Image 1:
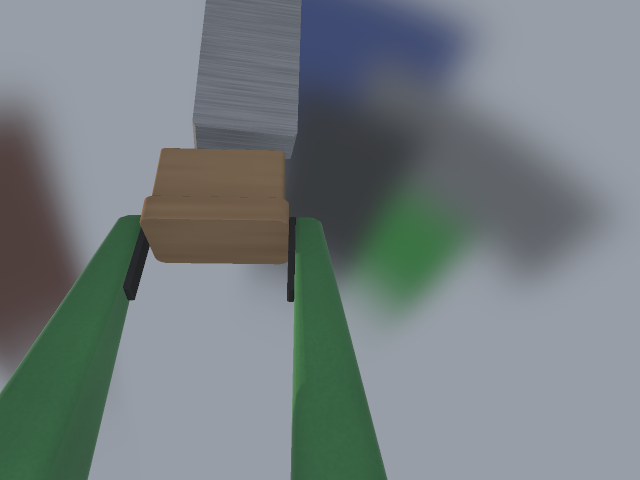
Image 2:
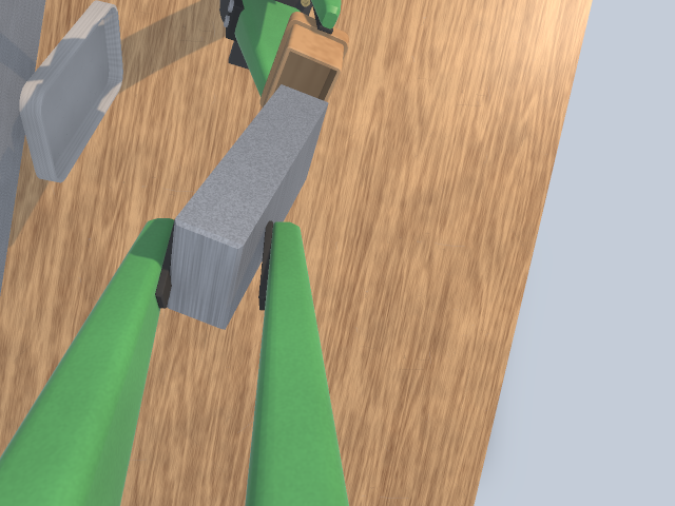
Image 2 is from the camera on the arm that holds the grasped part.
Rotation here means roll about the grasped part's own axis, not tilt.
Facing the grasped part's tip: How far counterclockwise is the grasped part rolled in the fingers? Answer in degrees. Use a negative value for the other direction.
13

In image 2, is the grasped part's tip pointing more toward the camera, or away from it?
away

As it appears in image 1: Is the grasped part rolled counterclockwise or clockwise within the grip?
counterclockwise

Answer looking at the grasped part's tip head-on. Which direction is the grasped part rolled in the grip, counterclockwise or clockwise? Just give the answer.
counterclockwise
